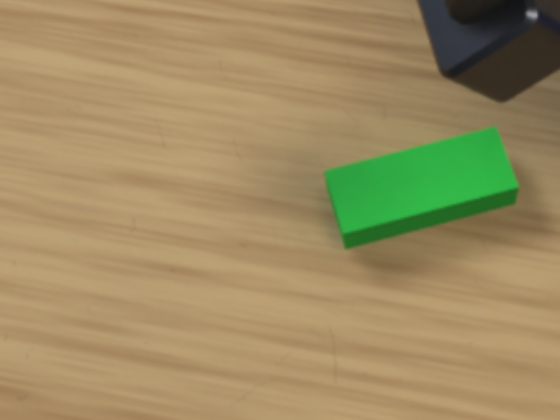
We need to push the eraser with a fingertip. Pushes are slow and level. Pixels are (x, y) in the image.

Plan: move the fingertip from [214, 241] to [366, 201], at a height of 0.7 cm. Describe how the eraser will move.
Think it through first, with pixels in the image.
In the image, it goes mostly right.
The center of mass is at [420, 187].
The push's line passes through the center of mass.
Pushing right, through the center of mass, slides it with almost no turn.
Answer: It slides along with almost no turn.
